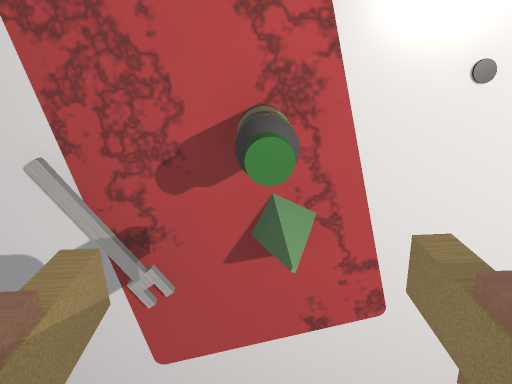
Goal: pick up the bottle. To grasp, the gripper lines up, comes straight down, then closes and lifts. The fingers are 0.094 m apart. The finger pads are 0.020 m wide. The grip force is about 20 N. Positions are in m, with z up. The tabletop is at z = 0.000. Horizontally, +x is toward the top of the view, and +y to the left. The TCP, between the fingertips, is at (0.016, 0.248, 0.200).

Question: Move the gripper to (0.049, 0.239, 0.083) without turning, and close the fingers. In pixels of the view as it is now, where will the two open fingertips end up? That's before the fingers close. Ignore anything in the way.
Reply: (187, 117) and (348, 111)

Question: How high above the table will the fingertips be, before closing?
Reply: 0.083 m

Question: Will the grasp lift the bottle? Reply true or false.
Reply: false
